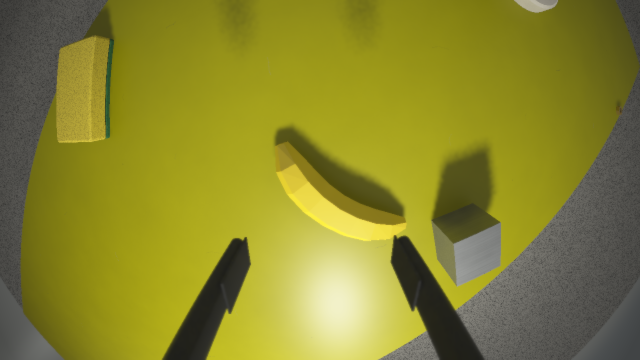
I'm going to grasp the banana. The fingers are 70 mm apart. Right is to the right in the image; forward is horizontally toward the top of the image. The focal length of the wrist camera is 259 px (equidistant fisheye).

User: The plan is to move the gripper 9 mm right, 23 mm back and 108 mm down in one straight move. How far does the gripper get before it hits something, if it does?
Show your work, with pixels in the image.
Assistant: Path of the gripper's tip: [320, 251] to [329, 211]
Height above the table: 95 mm to -13 mm
After 72 mm, a finger hits the banana at [373, 223].
Answer: About 72 mm
